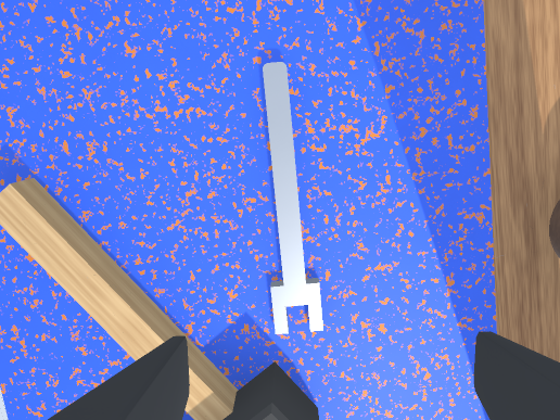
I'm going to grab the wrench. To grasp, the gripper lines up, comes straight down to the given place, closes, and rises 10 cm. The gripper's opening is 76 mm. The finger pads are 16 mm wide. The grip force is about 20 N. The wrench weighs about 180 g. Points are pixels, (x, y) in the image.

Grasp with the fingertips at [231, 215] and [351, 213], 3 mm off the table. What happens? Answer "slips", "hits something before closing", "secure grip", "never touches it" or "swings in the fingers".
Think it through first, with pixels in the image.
Way in: clear.
The fingers overlap it by 5 mm from their tips.
Width at the pads: 14 mm
Once gripped, the pads press on it head-on.
Weight: about 180 g
Center of mass: [288, 215], 1 mm horizontally from the middle of where it's gripped
The pads can hold that.
Answer: secure grip
